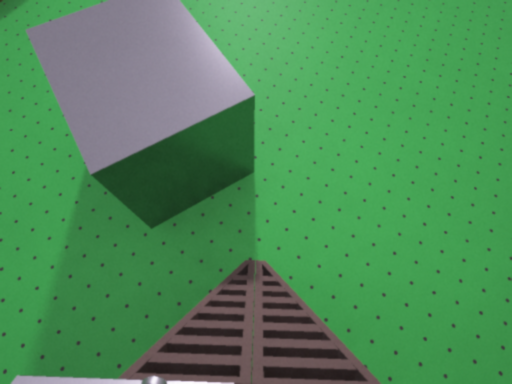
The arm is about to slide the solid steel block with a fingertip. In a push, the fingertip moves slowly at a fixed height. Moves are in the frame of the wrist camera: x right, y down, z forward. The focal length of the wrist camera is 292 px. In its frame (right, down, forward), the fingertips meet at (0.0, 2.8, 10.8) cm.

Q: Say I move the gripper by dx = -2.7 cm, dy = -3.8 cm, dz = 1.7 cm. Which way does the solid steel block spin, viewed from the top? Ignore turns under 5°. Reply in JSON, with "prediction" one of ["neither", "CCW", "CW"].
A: {"prediction": "neither"}
